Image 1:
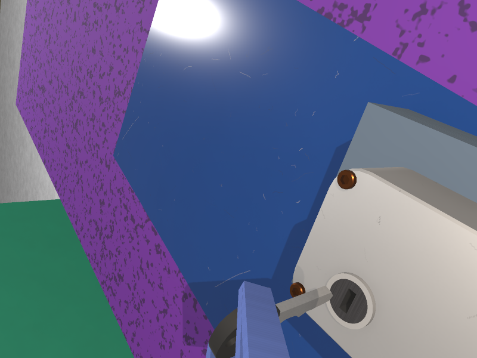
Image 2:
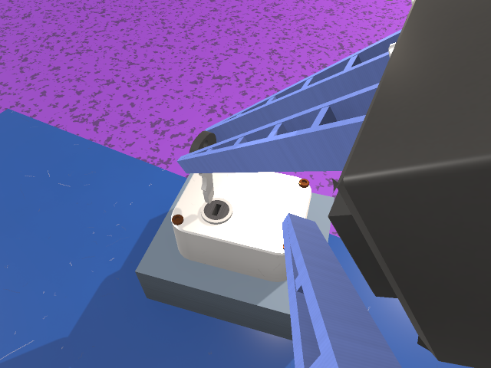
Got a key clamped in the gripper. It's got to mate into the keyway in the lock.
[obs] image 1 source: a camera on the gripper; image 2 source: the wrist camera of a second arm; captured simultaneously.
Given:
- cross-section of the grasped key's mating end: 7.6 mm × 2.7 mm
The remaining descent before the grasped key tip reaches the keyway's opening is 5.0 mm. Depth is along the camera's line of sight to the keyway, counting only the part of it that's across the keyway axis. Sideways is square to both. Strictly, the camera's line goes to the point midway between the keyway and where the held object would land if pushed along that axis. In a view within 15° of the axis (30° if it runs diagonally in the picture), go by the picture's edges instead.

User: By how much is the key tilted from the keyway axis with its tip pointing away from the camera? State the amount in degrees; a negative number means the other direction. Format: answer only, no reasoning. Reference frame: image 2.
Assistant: 0
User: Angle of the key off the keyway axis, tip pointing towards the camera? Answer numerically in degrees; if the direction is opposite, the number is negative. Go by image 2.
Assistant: 0
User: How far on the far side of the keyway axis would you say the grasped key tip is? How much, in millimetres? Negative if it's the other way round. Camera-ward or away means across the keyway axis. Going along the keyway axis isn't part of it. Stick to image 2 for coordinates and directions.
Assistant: 2
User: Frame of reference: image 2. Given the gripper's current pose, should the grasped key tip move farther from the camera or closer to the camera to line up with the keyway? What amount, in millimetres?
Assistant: closer, 2 mm
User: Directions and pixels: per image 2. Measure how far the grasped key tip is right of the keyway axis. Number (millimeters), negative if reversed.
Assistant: -4
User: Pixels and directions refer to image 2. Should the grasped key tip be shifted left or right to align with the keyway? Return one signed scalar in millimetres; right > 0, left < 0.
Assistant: 4
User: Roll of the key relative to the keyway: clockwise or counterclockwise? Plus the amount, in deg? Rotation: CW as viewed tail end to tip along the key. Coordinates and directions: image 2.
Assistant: clockwise, 10°
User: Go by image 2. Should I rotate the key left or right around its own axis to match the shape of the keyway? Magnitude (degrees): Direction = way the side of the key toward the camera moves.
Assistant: right, 10°
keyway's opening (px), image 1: (347, 301)
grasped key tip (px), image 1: (328, 294)
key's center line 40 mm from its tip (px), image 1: (228, 334)
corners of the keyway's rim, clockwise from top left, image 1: (348, 288), (356, 294), (346, 313), (339, 307)
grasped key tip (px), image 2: (208, 201)
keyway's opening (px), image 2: (216, 209)
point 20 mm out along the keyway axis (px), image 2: (214, 184)
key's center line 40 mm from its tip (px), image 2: (202, 143)
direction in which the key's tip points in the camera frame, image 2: [-0.01, 0.68, 0.73]
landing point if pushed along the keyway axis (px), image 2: (209, 207)
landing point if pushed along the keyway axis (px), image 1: (337, 290)
